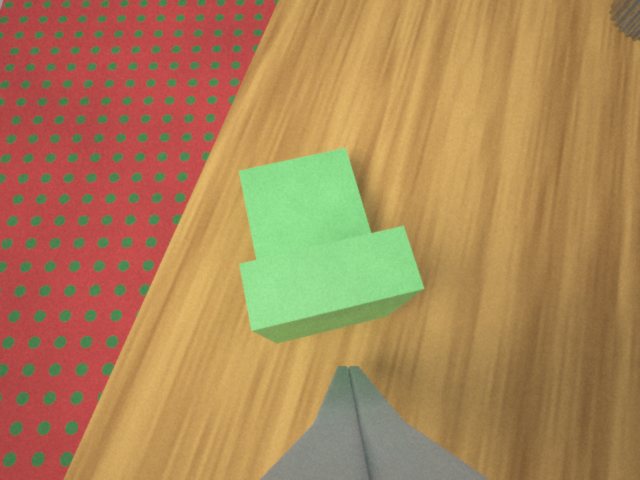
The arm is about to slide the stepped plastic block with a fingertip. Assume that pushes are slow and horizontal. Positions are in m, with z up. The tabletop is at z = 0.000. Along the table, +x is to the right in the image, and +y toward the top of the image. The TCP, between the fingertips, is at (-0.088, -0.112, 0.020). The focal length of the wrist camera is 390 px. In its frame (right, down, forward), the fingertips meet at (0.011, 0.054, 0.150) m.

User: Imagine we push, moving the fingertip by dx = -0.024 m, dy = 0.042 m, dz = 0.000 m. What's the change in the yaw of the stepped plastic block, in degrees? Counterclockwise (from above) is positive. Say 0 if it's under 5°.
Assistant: -23

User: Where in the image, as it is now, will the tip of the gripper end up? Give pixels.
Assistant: (288, 274)

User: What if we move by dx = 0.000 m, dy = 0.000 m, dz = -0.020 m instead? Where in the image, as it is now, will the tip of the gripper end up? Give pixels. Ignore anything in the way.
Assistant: (345, 379)

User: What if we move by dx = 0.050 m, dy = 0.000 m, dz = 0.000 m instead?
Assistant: (479, 380)
